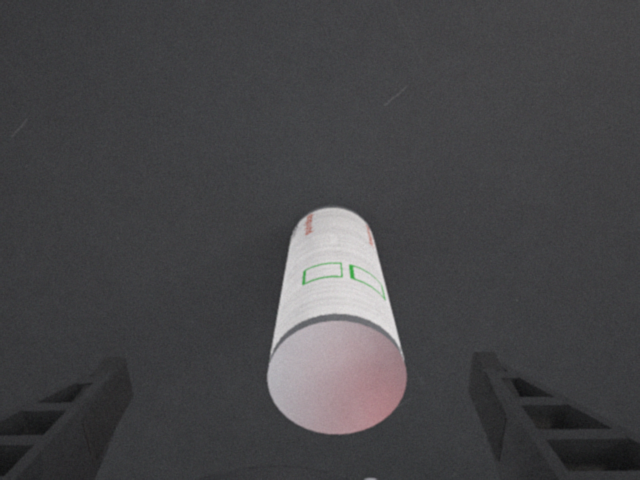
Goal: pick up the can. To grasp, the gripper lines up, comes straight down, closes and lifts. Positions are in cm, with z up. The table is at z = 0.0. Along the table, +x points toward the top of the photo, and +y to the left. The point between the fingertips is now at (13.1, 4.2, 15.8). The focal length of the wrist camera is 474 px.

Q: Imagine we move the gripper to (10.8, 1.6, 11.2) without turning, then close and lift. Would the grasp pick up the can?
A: Yes.
